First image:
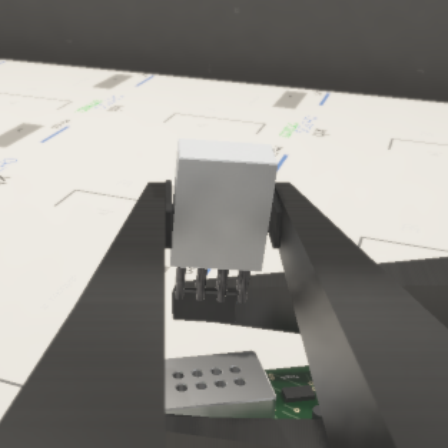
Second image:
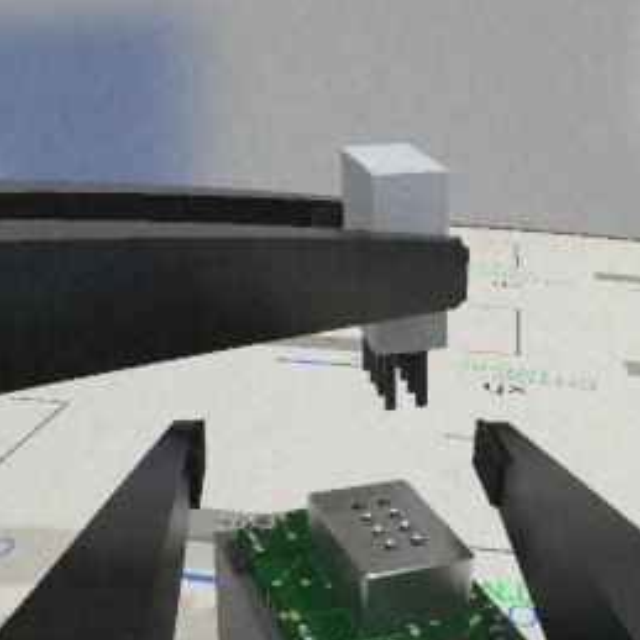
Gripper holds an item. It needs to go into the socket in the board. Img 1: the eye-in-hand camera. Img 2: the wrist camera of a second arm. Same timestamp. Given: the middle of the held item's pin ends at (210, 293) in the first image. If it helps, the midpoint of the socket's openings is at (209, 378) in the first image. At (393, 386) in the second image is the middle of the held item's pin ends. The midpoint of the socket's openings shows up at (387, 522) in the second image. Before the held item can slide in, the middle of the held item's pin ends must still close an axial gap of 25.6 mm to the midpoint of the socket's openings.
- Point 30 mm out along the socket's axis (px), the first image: (212, 278)
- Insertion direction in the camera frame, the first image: [0.00, 0.91, 0.40]
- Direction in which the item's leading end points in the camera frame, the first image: [-0.07, 0.89, 0.45]
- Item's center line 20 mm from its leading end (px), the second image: (393, 271)
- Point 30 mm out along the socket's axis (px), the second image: (394, 362)
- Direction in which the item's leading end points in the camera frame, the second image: [0.06, 0.88, 0.48]
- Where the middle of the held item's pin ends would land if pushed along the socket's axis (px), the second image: (387, 521)
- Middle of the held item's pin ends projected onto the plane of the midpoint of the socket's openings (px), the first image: (207, 377)

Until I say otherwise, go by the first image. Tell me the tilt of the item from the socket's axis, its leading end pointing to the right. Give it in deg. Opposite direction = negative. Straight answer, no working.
-4

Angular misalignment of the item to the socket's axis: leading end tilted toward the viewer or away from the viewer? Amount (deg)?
Away, 3 deg

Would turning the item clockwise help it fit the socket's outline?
No.

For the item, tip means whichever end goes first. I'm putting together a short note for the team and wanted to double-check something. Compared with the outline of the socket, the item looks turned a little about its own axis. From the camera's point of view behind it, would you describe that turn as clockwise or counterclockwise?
Clockwise

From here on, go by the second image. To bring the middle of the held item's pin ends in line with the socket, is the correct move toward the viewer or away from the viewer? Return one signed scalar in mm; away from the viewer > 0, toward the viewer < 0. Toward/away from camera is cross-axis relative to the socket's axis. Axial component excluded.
-0.4
